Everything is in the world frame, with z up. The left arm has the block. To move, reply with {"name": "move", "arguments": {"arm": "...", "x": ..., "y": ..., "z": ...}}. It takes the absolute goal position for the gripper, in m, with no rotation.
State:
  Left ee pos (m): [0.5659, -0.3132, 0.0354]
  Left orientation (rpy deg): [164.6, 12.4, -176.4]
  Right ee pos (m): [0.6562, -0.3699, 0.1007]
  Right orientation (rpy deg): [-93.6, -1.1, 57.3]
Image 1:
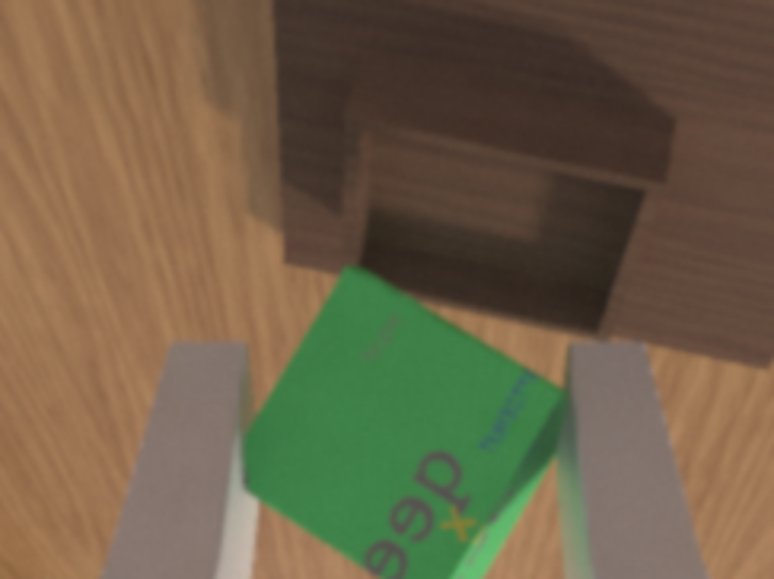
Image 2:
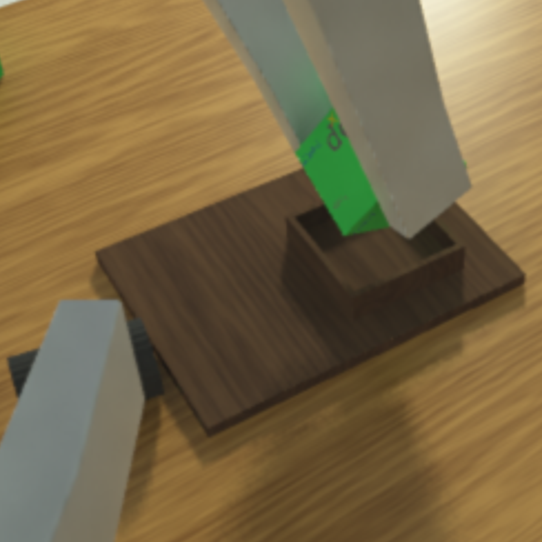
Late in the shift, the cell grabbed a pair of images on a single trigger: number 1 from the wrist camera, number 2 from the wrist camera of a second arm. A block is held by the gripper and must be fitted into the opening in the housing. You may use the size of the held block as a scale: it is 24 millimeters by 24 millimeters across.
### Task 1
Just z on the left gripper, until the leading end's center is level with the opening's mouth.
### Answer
{"name": "move", "arguments": {"arm": "left", "x": 0.5659, "y": -0.3132, "z": 0.0197}}
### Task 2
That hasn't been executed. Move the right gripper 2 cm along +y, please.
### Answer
{"name": "move", "arguments": {"arm": "right", "x": 0.6562, "y": -0.3499, "z": 0.1007}}
